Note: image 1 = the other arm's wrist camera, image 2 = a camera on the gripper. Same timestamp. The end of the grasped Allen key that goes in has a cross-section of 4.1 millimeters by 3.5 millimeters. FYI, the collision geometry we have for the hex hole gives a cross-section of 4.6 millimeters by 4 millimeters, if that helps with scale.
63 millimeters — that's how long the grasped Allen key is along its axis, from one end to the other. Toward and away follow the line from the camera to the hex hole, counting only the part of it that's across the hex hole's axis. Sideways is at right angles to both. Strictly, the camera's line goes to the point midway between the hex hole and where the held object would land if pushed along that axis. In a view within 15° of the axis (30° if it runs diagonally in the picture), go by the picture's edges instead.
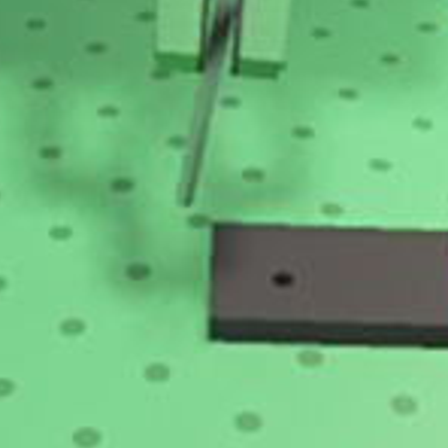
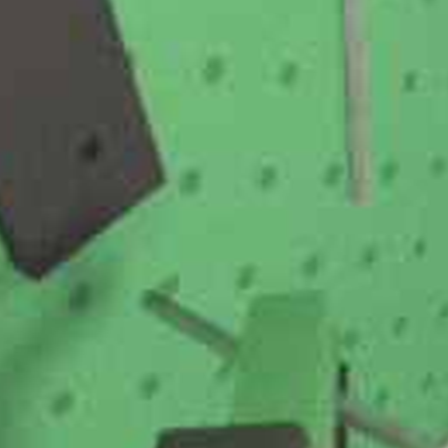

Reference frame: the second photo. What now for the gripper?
Tilt the grasped Allen key's rear end 11° away from the viewer, pivoting on its tip. Move the grasped Allen key 16 mm toward the top of the picture and 14 mm toward the viewer. Then slide it straight in.
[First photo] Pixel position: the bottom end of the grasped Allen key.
(183, 202)
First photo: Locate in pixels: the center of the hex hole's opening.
(282, 279)
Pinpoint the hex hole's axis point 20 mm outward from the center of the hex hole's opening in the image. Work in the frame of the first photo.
(288, 197)
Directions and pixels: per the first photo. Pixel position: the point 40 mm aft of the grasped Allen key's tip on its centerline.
(223, 16)
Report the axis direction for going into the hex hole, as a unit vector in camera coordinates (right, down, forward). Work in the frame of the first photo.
[0.02, 0.76, 0.65]
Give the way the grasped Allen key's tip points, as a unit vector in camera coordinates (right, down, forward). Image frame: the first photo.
[-0.16, 0.80, 0.58]
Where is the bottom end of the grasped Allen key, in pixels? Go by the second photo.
(149, 299)
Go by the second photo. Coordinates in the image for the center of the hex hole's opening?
(91, 151)
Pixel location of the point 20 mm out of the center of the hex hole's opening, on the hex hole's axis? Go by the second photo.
(178, 194)
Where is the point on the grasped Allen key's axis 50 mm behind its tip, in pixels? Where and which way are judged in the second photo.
(375, 424)
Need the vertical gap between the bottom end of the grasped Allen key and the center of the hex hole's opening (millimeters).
13 mm
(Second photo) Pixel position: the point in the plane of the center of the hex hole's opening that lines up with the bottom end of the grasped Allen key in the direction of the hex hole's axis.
(97, 268)
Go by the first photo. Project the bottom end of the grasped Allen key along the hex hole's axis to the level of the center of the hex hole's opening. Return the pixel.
(182, 253)
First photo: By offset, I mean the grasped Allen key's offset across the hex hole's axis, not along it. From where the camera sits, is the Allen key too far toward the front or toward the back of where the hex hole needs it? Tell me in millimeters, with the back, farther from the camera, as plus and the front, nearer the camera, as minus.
+6 mm
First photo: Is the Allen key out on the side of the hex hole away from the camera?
Yes
